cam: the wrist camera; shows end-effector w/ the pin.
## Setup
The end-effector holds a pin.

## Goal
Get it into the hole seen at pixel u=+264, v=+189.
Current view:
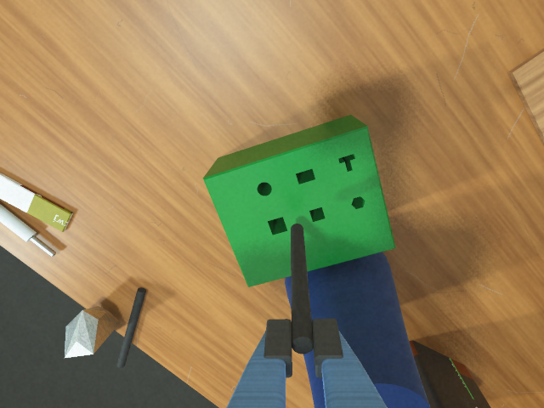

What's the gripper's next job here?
Shift the pin 15.9 mm left and 14.6 mm towards the camera. Then slide it straight in.
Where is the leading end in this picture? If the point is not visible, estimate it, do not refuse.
x=296, y=229
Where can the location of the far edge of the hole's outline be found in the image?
x=264, y=196
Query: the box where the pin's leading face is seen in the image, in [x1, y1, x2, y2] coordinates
[291, 223, 302, 233]
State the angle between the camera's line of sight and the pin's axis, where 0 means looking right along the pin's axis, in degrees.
25.5°
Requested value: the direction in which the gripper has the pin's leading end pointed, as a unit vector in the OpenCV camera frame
[0.05, -0.36, 0.93]
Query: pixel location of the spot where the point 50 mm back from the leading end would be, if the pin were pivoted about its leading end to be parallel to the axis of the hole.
x=302, y=292
